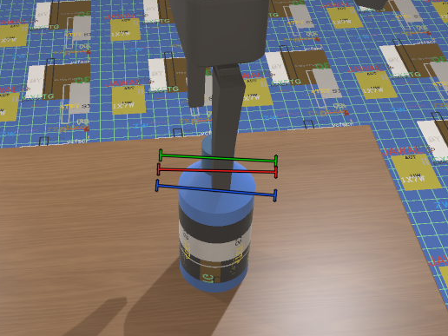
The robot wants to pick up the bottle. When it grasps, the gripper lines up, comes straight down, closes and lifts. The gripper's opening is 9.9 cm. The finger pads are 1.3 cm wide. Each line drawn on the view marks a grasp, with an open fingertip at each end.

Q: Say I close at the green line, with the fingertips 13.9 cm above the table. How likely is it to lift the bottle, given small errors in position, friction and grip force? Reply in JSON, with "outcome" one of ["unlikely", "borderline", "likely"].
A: {"outcome": "likely"}
